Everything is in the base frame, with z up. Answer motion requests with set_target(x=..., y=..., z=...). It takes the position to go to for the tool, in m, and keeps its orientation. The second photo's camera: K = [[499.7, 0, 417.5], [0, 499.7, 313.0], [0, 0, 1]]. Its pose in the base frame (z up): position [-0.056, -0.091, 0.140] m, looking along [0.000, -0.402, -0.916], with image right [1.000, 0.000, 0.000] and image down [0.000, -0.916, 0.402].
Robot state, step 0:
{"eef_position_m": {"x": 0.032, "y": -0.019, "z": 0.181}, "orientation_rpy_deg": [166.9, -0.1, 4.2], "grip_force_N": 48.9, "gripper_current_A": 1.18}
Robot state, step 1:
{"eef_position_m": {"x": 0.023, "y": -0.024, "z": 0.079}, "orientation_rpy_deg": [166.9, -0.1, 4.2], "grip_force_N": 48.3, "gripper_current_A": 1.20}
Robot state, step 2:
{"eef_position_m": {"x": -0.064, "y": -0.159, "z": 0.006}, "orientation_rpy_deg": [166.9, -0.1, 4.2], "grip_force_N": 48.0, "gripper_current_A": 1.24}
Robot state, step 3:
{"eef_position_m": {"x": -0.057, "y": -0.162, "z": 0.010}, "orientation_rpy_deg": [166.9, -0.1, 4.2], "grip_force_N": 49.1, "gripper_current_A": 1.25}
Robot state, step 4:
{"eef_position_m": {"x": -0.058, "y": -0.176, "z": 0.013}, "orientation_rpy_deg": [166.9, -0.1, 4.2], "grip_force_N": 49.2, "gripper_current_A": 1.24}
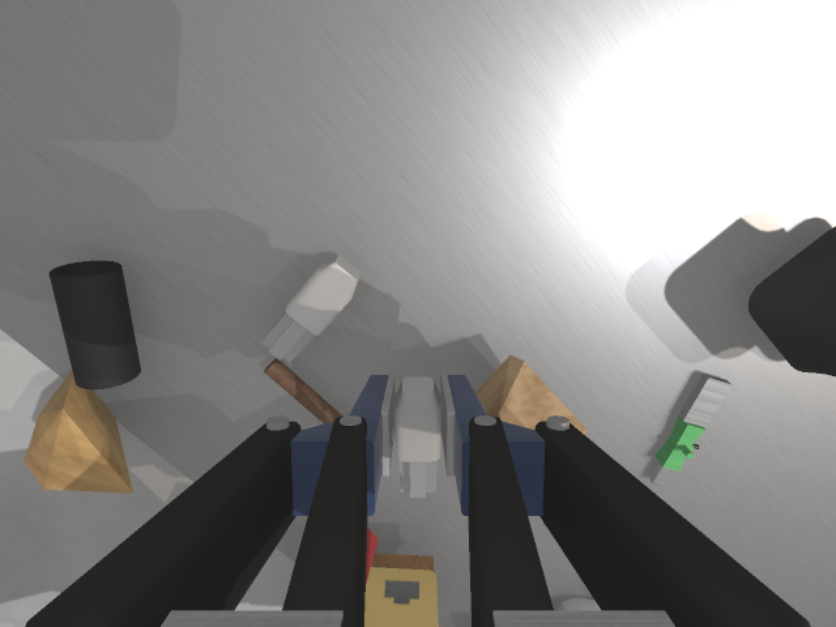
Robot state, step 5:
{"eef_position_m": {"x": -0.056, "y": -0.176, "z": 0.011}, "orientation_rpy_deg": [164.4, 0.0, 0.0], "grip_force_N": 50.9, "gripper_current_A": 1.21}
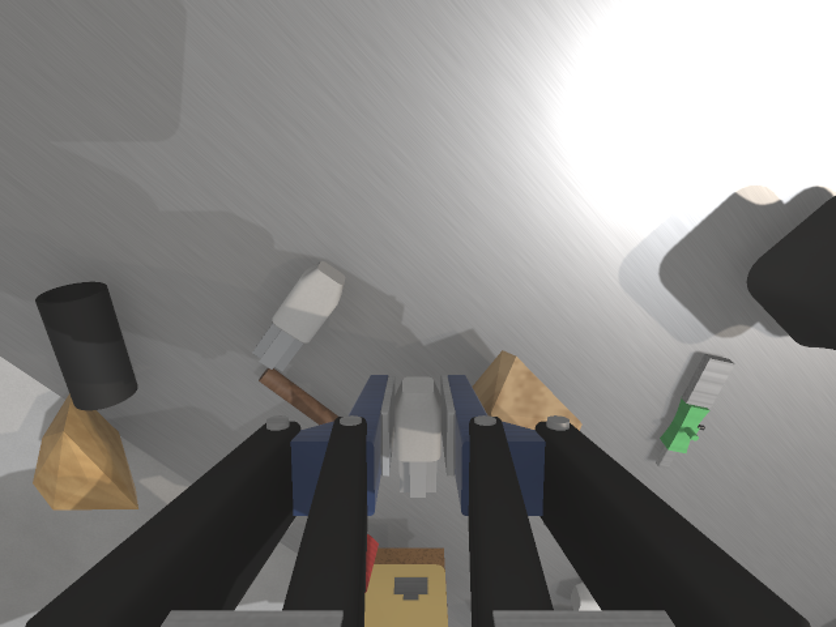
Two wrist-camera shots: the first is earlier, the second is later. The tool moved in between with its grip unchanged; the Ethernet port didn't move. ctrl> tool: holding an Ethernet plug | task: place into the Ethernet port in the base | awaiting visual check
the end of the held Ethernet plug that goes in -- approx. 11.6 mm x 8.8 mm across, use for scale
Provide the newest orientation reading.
[164.4, 0.0, 0.0]
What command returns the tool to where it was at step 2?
set_target(x=-0.064, y=-0.159, z=0.006)
